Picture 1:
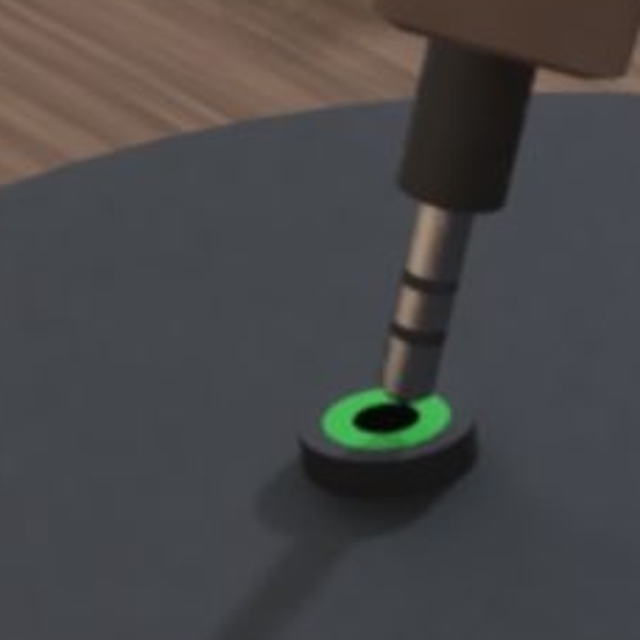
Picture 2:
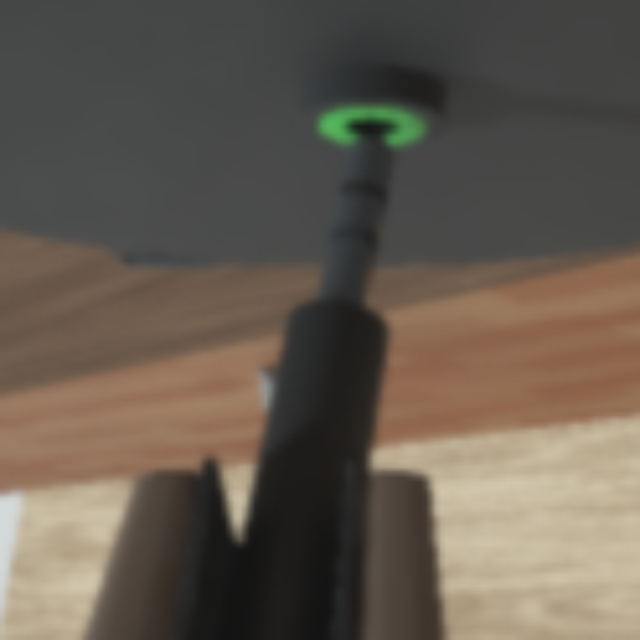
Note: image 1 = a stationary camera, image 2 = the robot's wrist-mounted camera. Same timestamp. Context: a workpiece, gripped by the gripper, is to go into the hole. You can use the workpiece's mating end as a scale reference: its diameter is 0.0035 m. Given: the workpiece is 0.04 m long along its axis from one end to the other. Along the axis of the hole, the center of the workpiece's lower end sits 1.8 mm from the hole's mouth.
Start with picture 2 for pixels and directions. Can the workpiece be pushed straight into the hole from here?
No. Tilt the workpiece's back end 6 degrees to the right and 16 degrees further from the camera, pivoting on its leading end. Move the workpiece 1.3 mm further from the camera. Then slide it straight in.
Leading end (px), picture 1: [403, 395]
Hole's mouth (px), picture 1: [386, 419]
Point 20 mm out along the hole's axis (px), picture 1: [355, 128]
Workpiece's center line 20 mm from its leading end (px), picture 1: [471, 100]
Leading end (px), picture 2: [372, 144]
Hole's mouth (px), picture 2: [372, 126]
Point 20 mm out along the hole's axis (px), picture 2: [357, 423]
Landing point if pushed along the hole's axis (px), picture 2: [373, 120]
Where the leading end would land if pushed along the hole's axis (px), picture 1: [406, 420]

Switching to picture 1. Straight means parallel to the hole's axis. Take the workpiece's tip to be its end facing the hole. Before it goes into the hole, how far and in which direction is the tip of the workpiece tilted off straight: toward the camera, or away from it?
2° toward the camera

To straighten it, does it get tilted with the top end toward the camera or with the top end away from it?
Top toward
